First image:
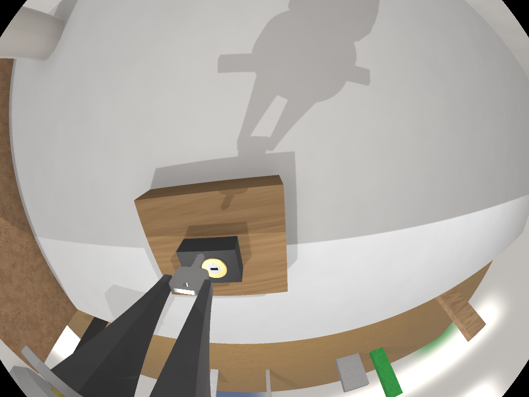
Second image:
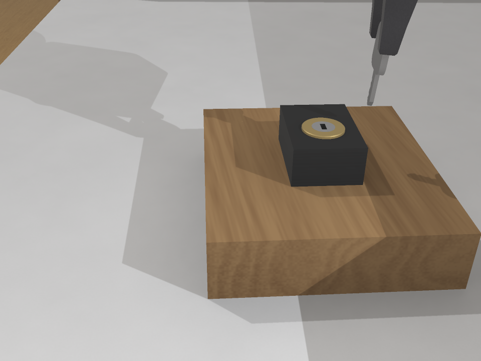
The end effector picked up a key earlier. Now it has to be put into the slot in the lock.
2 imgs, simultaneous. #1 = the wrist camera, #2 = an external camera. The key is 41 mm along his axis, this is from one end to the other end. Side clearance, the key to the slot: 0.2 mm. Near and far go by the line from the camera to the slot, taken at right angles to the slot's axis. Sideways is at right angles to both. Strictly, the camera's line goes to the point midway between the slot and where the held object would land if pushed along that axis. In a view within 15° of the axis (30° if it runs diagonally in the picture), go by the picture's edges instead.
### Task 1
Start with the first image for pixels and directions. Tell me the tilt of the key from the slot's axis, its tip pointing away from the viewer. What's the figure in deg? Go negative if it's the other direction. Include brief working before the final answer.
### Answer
If it were straight, the key would be seen about 41° from end-on
It's seen about 37° from end-on
Its back end leans 41 - 37 = 4° toward the viewer, so its tip points away from the viewer
=> 4

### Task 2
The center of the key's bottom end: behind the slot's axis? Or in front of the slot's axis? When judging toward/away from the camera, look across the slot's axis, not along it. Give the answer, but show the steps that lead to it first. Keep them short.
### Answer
The first image: tip at [201, 254], slot at [214, 269]
The second image: tip at [369, 104], slot at [323, 126]
Let g be the gap along the axis, d the offset away from the first image's camera, and s the offset to the right in the first image
s ≈ -13.2 mm
In the first image it looks -7.6 mm out along the axis: 0.69 g + 0.73 d + 0.04 s = -7.6
In the second image it looks 22.4 mm across the axis (right is positive): -0.97 d - 0.25 s = 22.4
Solving: g = 10.6 mm, d = -19.7 mm
=> In front
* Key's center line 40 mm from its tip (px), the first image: [184, 290]
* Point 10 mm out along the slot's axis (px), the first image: [212, 276]
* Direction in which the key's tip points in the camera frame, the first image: [-0.02, -0.28, 0.96]
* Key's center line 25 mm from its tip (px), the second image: [379, 58]
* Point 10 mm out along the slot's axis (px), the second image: [325, 109]
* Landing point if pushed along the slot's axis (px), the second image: [366, 123]
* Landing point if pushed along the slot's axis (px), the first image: [204, 246]
